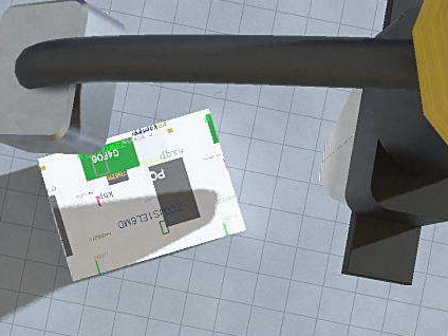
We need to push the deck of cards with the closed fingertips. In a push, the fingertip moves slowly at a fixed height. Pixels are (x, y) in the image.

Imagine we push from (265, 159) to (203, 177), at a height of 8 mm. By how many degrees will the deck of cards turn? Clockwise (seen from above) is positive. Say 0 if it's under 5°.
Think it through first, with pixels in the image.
In the image, it goes mostly left.
The center of mass is at (139, 196).
The push's line passes through the center of mass.
Pushing left, through the center of mass, slides it with almost no turn.
Answer: 0
